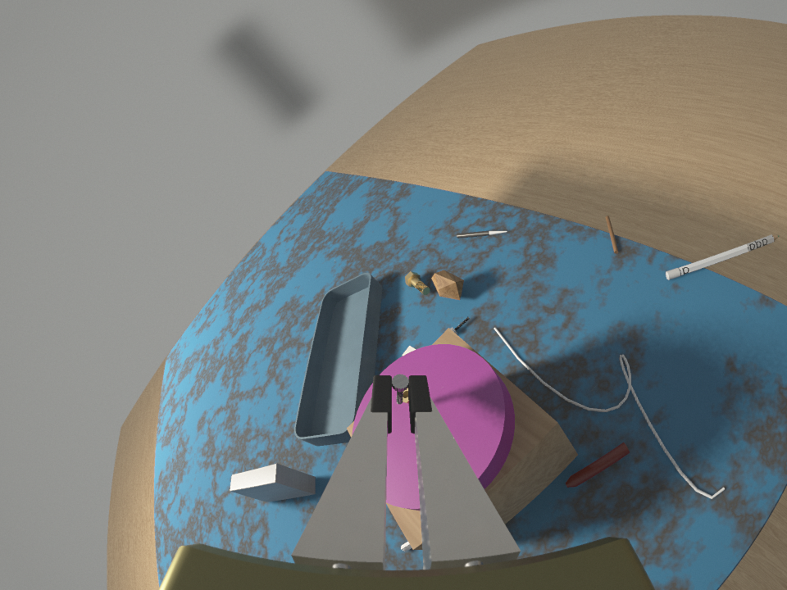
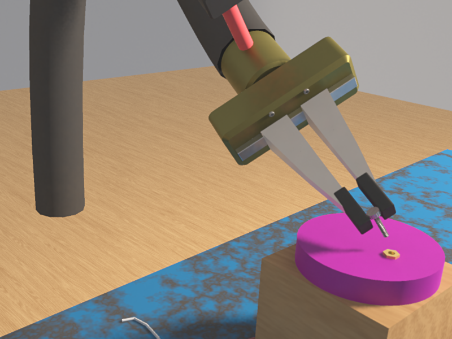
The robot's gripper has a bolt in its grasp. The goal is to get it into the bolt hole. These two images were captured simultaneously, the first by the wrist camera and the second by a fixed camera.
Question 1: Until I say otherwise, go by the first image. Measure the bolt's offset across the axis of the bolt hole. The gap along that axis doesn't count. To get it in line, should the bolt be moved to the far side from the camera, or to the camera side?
To the far side from the camera, 7.0 mm.
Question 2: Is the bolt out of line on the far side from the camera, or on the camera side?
On the camera side, 7.0 mm.
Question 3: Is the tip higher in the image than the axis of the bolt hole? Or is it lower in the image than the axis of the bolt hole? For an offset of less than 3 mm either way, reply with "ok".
lower
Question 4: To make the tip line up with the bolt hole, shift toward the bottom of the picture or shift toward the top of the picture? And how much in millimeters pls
up, 6.1 mm
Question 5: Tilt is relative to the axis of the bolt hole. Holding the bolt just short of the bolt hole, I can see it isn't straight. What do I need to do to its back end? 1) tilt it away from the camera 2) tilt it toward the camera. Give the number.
1
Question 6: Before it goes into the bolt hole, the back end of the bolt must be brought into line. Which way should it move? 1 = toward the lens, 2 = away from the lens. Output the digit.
2
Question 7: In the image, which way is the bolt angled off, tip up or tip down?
Tip down
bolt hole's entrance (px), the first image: (406, 394)
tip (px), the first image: (399, 401)
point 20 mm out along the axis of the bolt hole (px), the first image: (388, 382)
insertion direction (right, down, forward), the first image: [0.57, 0.57, 0.59]
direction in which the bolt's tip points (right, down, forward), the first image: [0.00, 0.71, 0.70]
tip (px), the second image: (386, 235)
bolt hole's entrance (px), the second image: (391, 252)
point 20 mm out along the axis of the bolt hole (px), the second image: (395, 227)
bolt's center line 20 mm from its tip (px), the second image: (375, 216)
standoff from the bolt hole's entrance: 9.1 mm
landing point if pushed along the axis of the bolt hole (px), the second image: (384, 247)
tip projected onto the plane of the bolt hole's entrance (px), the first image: (407, 406)
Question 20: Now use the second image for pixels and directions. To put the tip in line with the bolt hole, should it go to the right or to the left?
right
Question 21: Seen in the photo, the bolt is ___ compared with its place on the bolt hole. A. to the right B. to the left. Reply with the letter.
B
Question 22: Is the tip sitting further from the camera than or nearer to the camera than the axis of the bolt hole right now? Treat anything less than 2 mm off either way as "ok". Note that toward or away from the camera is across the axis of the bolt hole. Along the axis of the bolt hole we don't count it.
further
